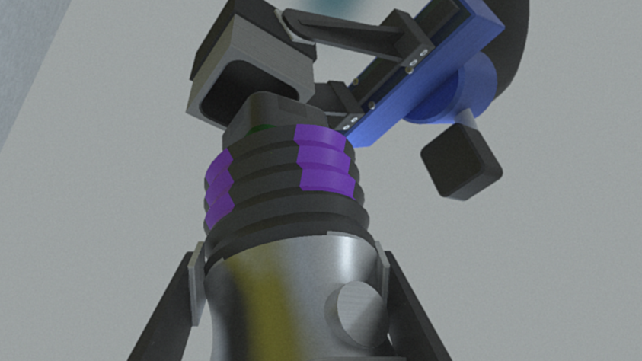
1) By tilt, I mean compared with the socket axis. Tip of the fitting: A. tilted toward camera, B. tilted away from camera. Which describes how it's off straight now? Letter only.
A
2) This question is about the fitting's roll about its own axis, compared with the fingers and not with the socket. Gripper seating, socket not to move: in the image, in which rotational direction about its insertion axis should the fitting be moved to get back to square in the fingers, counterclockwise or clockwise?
Counterclockwise
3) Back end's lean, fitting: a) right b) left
a
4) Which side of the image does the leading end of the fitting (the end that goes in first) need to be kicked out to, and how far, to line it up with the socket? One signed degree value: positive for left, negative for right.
-6.3°
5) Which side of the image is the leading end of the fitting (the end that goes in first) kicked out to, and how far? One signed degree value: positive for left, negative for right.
6.3°
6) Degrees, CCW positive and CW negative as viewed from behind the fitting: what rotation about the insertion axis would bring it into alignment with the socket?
-4.7°
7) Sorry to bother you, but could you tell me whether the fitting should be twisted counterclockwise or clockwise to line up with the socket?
Clockwise
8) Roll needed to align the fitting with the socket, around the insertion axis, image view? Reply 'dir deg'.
cw 4.7
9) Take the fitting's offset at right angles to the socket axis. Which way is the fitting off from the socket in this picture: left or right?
right
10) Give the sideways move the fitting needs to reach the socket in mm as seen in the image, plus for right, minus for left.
-10 mm
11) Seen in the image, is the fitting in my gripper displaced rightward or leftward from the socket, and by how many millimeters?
Rightward, 10 mm
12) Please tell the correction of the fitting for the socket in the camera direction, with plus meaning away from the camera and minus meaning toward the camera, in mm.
+10 mm
